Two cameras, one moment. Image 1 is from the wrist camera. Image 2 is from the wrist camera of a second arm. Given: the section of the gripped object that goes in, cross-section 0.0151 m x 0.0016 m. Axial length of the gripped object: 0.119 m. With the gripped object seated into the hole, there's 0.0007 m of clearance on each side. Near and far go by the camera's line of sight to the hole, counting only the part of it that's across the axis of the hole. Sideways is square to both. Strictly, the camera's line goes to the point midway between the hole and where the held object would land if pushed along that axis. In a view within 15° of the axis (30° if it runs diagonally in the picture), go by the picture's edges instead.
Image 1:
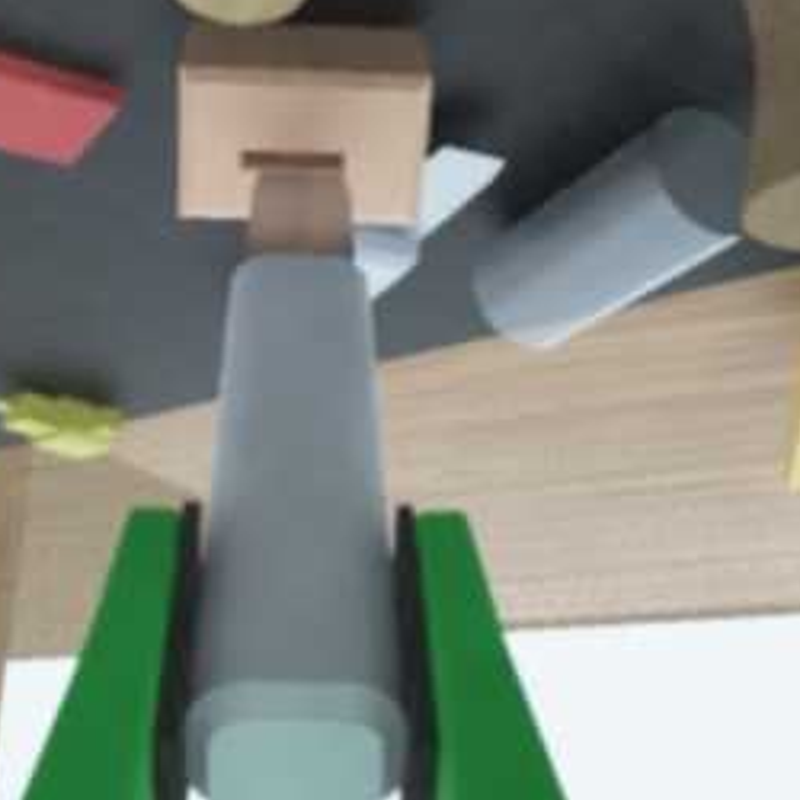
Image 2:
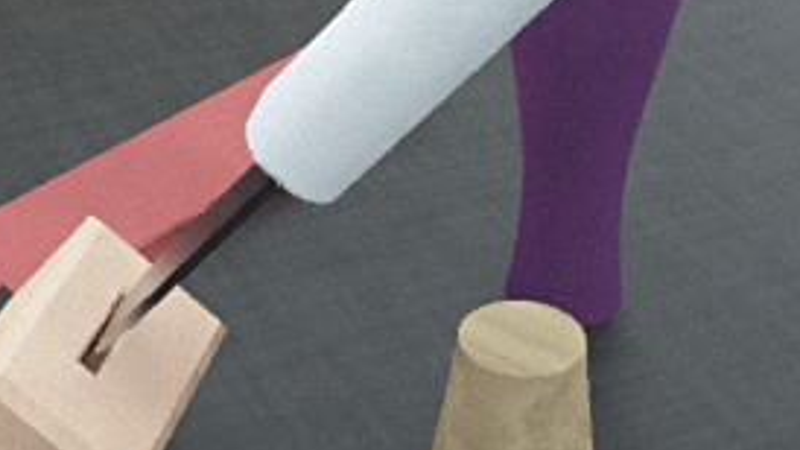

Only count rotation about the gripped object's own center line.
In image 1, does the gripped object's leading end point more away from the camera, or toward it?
away
